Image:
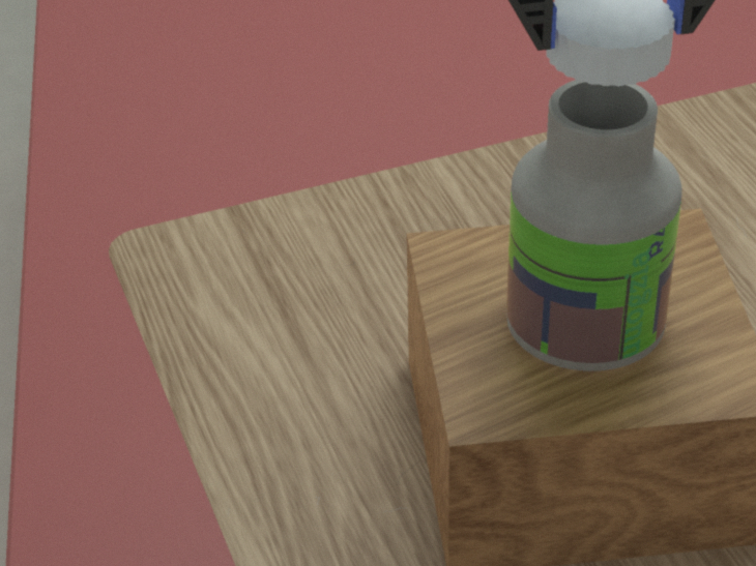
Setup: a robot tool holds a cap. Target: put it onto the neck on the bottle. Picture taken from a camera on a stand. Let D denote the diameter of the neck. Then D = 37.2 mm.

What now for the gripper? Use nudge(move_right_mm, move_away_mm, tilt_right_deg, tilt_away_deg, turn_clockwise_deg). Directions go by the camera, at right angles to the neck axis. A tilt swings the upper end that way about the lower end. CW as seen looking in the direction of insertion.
nudge(-0.2, 0.0, 0, 0, 0)
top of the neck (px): [603, 104]
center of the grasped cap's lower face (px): [608, 52]
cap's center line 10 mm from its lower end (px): [610, 26]
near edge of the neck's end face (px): [600, 134]
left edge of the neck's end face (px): [551, 101]
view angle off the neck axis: 57.0 deg
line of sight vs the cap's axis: 58.9 deg
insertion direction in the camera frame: [0.00, 0.75, 0.67]

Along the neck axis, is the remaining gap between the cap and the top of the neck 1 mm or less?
no
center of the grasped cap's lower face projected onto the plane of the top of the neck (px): [603, 104]
